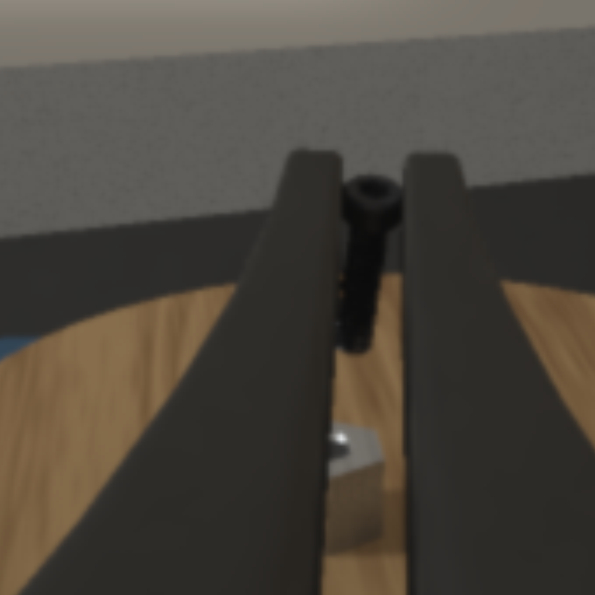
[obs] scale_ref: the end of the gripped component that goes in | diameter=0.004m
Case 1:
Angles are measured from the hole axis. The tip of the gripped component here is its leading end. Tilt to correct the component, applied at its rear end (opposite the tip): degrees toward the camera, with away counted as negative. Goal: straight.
-15.7°
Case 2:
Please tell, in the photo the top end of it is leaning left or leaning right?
right
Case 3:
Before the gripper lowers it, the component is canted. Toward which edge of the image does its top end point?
Right
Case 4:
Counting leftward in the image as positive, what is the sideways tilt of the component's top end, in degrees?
-5.3°
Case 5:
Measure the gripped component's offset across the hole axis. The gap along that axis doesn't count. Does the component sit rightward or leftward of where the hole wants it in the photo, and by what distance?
Rightward, 2.8 mm
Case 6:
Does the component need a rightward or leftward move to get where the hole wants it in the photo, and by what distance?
Leftward, 2.8 mm
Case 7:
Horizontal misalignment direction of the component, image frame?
right
